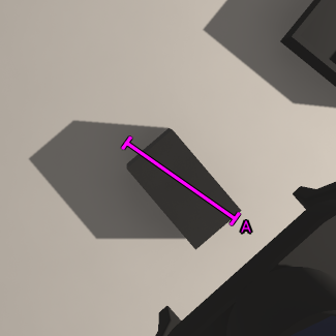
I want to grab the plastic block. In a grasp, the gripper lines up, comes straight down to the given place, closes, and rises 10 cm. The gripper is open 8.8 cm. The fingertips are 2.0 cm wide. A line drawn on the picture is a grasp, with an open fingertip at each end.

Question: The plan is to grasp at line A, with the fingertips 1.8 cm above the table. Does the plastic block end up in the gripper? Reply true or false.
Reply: true
